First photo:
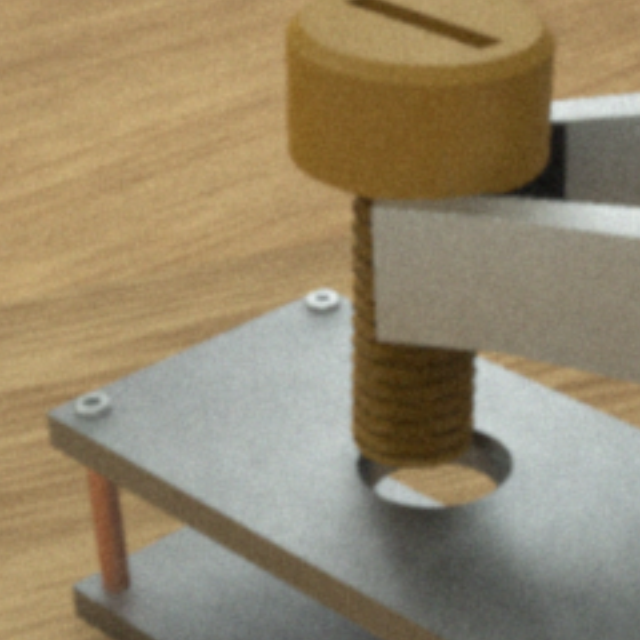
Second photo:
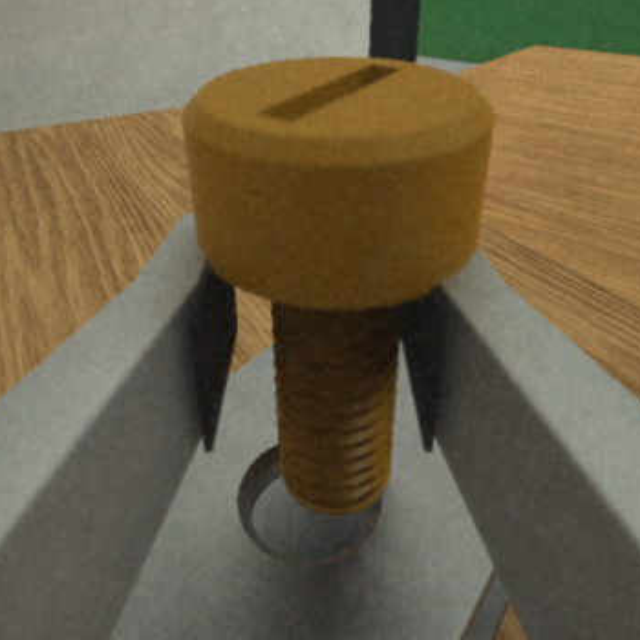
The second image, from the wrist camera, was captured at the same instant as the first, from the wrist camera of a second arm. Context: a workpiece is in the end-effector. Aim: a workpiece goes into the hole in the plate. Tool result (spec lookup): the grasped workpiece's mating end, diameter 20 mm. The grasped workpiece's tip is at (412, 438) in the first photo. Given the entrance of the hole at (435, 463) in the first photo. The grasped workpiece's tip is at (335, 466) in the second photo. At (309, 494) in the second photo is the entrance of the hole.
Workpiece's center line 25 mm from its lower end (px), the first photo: (415, 299)
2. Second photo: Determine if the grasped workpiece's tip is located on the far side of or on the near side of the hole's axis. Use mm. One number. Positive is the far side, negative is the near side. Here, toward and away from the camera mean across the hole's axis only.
4.3
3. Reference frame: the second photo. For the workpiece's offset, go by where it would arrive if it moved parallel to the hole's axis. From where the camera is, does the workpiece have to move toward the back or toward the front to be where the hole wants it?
front
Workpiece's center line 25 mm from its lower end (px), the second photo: (335, 360)
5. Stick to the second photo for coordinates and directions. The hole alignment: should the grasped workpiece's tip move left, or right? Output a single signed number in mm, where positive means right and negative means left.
-4.5
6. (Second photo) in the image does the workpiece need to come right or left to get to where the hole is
left
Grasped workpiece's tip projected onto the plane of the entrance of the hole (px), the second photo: (334, 473)
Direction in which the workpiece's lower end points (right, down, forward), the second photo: [0.01, 0.89, 0.46]
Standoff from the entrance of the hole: 1.6 mm
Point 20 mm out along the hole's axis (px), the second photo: (308, 406)
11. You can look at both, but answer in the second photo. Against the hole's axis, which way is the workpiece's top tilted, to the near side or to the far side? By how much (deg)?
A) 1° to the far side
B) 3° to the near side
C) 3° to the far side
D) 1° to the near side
B
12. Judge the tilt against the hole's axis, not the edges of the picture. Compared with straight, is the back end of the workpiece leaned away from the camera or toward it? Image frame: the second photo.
Toward the camera
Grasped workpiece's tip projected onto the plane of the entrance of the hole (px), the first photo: (412, 447)
